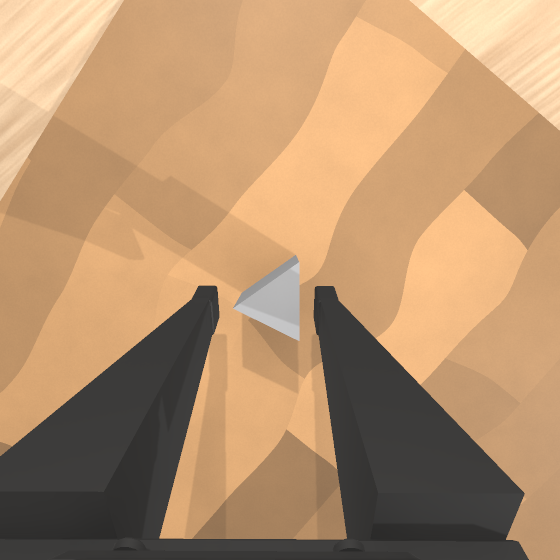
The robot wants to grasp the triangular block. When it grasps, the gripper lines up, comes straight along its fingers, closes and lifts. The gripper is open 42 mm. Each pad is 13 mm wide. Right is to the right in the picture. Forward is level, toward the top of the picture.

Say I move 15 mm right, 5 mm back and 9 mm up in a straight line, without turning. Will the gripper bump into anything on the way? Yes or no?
Yes
